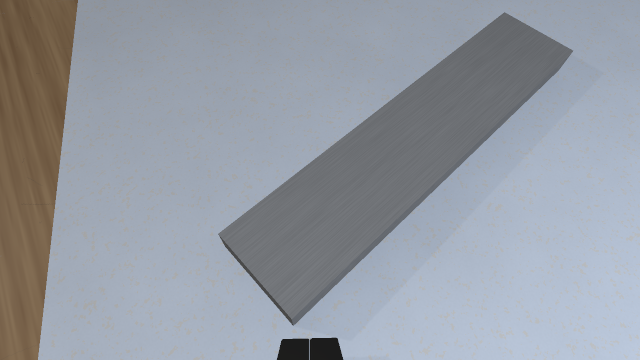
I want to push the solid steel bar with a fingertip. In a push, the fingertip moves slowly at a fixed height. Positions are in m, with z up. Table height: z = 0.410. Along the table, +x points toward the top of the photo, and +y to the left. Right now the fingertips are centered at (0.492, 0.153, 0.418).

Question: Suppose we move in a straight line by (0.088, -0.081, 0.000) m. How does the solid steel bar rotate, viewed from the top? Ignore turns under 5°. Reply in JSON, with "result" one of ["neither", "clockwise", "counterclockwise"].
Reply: {"result": "neither"}

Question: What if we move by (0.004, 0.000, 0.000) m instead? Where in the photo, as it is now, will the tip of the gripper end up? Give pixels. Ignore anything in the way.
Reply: (308, 340)

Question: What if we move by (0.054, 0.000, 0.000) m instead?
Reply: (311, 211)

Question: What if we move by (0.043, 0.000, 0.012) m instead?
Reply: (311, 224)
